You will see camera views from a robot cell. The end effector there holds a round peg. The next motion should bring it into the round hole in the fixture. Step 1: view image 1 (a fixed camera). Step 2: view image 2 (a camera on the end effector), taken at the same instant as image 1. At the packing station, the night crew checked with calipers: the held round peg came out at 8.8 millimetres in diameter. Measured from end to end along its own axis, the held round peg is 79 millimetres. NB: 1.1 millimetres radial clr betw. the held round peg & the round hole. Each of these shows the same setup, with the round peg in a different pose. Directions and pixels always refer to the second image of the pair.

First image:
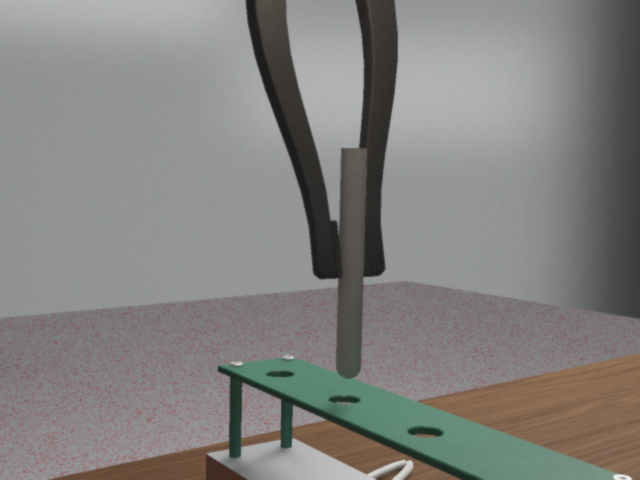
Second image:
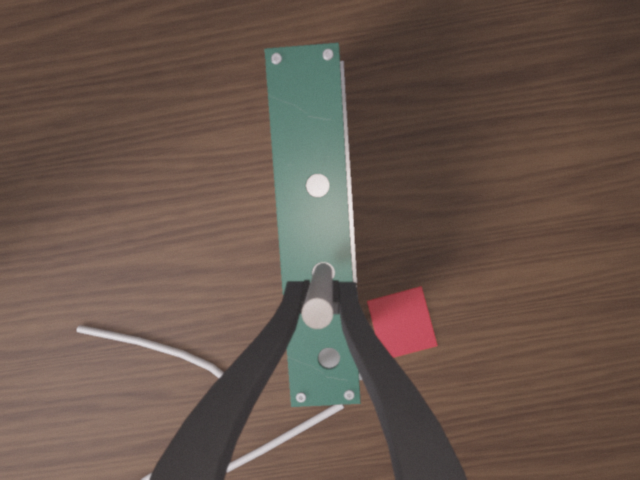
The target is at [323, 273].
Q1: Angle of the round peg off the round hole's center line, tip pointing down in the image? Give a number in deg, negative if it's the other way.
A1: 0

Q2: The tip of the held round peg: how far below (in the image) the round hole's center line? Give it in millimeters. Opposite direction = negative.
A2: -2.5

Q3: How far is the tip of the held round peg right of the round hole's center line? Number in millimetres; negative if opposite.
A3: 0.2

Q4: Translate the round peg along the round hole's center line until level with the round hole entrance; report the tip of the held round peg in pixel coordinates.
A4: [323, 268]

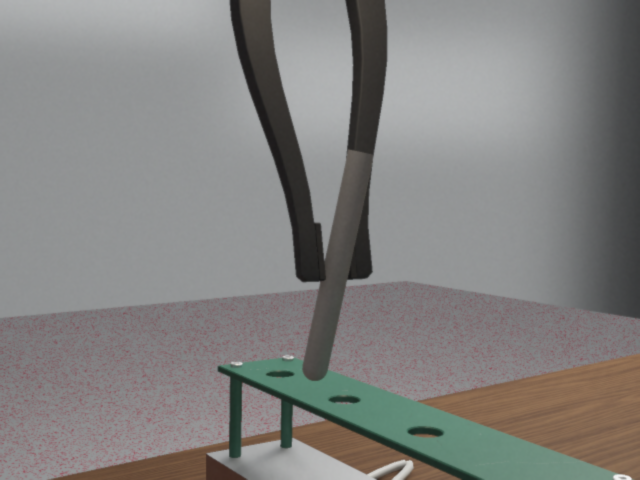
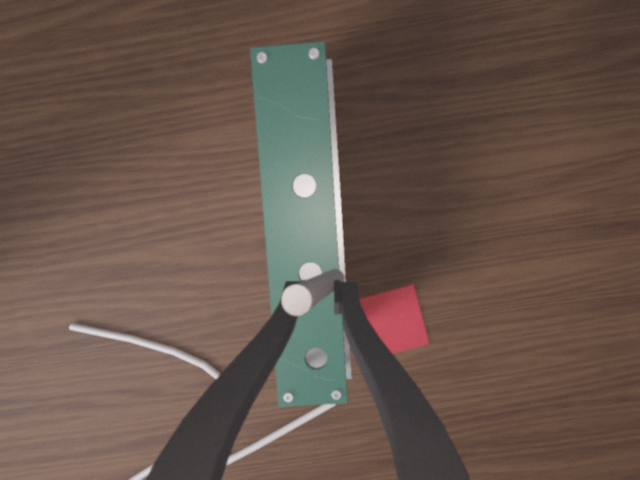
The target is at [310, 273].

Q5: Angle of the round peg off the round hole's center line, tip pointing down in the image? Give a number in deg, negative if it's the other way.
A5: 6

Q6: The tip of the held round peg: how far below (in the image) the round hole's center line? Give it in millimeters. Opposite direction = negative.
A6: 0.1

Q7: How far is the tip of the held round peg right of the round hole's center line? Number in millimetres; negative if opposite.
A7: 12.8

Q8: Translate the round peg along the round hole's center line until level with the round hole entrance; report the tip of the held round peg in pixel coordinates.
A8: [336, 274]

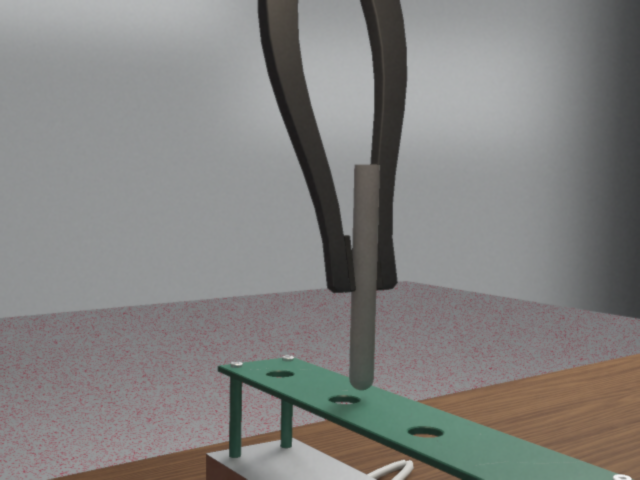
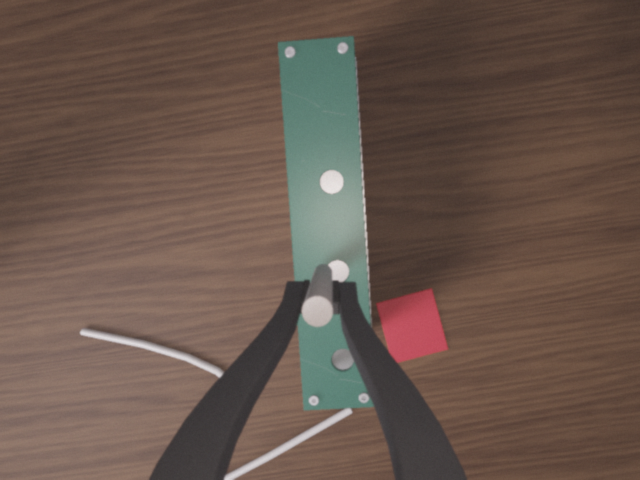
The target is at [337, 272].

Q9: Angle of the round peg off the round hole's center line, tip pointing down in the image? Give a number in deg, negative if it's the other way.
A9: 0

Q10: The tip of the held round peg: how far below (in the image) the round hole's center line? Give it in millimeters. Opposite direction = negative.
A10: -0.5

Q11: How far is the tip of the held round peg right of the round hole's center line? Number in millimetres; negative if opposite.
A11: -6.6

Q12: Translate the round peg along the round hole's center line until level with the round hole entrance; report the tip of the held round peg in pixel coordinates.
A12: [323, 271]

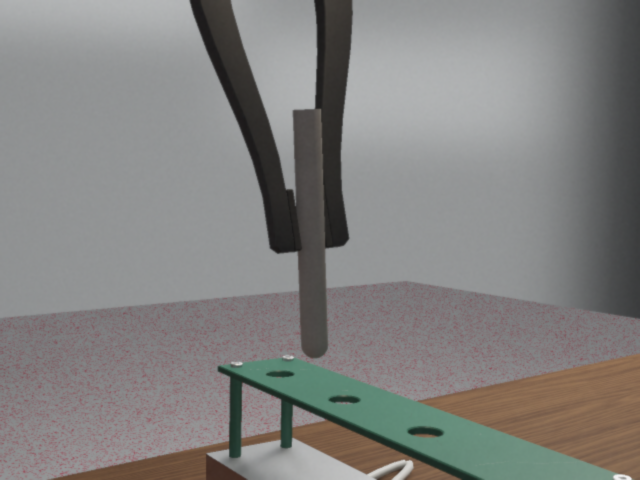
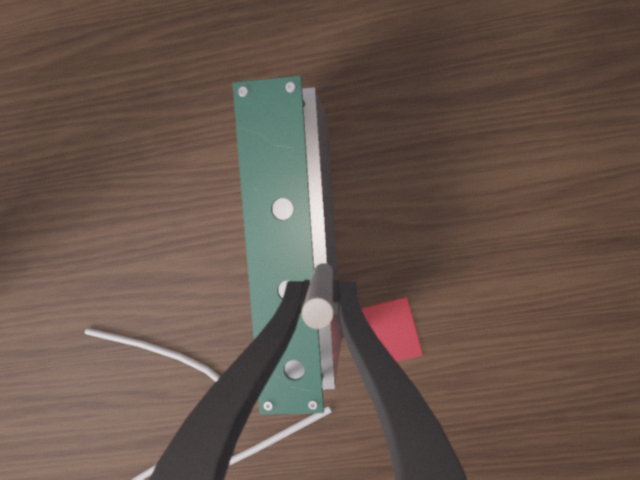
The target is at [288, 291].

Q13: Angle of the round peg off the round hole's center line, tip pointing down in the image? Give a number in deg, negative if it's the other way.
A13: 1

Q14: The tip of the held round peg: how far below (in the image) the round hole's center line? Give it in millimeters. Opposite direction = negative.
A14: -14.3

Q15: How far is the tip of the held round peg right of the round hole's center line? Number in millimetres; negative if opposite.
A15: 20.3

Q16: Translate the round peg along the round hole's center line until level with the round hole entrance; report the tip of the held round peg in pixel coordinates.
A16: [326, 264]

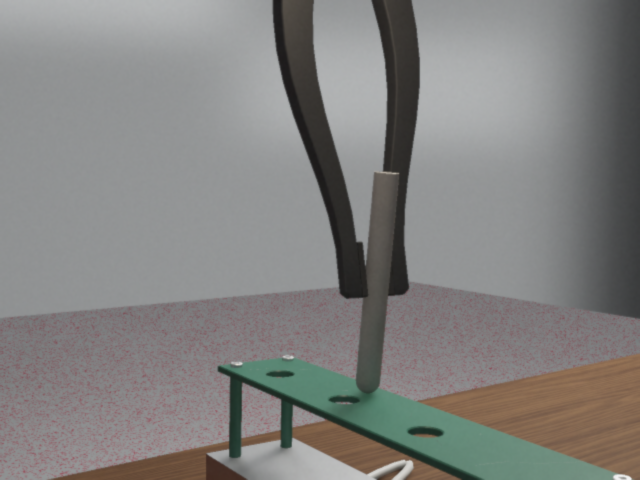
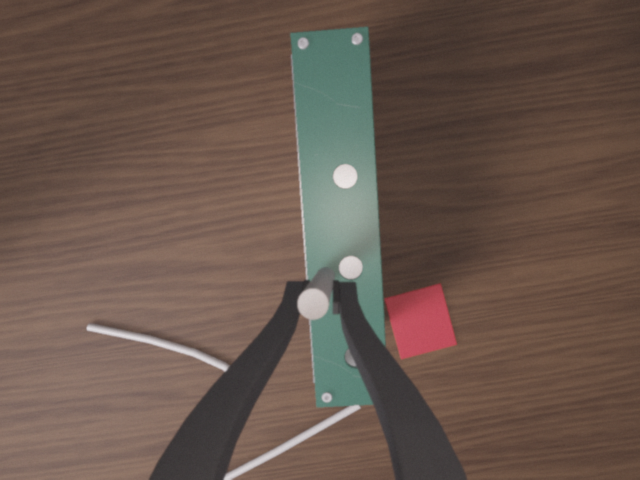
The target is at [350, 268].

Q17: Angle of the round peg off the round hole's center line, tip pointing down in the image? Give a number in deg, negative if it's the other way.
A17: 4

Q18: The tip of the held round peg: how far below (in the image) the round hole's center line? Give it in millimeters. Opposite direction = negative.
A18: 3.5

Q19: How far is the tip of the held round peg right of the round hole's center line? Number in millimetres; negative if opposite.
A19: -11.7

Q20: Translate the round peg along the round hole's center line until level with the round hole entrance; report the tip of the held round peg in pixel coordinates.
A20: [326, 275]
